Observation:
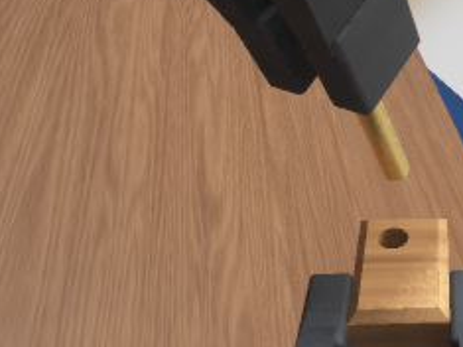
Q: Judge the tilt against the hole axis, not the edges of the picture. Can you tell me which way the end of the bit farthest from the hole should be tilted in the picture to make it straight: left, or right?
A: Right
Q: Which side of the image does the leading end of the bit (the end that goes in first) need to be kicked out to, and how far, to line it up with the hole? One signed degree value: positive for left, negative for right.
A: 15°
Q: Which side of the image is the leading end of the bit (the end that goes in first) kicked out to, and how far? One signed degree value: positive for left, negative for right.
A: -15°
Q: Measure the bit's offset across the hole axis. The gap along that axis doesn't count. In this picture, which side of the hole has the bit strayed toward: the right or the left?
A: It has strayed toward the right.
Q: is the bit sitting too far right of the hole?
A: yes
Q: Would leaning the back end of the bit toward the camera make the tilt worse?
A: Yes
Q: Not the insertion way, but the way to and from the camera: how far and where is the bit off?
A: 10.4 mm too far from the camera
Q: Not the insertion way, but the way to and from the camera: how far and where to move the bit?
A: 10.4 mm closer to the camera
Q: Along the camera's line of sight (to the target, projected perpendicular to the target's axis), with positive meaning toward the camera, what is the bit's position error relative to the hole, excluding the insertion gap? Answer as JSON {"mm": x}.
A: {"mm": -10.4}
